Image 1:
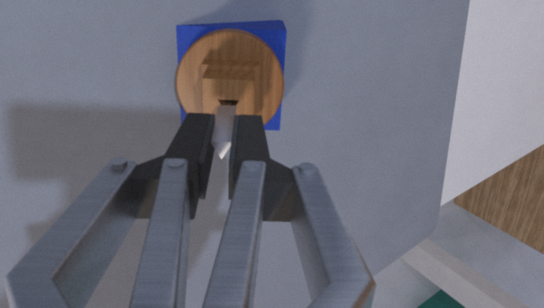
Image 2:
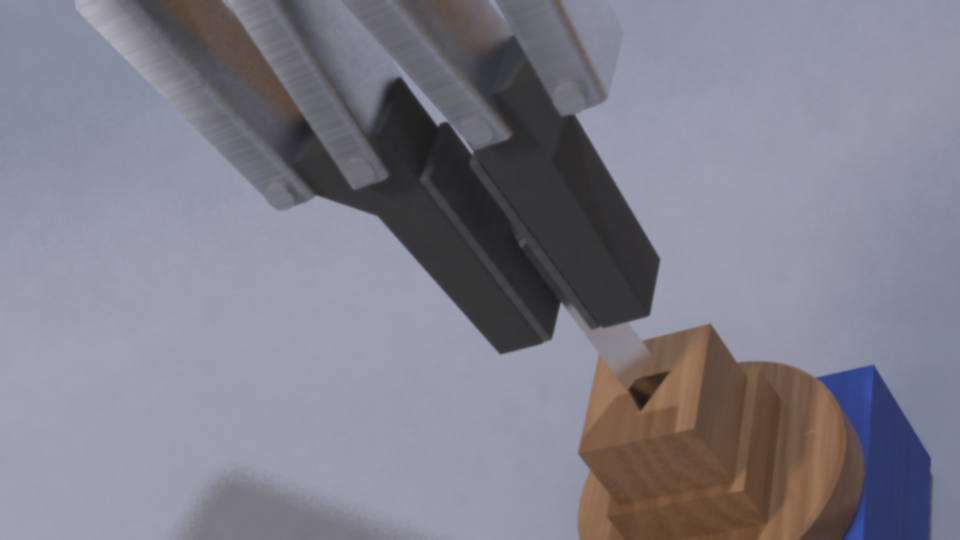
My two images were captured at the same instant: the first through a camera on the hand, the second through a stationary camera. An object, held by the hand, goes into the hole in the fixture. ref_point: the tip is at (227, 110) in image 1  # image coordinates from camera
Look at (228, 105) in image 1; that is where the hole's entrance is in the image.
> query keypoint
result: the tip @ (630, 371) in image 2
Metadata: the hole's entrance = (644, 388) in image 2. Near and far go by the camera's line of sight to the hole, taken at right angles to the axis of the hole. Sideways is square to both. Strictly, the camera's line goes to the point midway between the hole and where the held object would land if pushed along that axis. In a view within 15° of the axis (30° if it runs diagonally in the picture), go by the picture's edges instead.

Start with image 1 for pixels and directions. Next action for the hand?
It's lined up and straight, so slide it straight in.
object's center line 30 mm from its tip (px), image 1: (222, 141)
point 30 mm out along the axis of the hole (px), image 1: (223, 135)
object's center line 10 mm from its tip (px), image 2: (602, 332)
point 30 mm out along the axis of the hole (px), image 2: (557, 268)
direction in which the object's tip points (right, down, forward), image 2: [0.51, 0.67, 0.54]
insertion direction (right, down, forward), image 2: [0.51, 0.67, 0.54]
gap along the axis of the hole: 4.7 mm
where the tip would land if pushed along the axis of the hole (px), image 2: (643, 389)
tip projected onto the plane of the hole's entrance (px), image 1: (228, 106)
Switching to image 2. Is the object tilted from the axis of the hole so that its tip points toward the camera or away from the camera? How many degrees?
0°
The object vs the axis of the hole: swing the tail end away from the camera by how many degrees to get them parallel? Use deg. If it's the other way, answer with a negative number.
0
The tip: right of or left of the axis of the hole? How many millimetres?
left, 0.2 mm
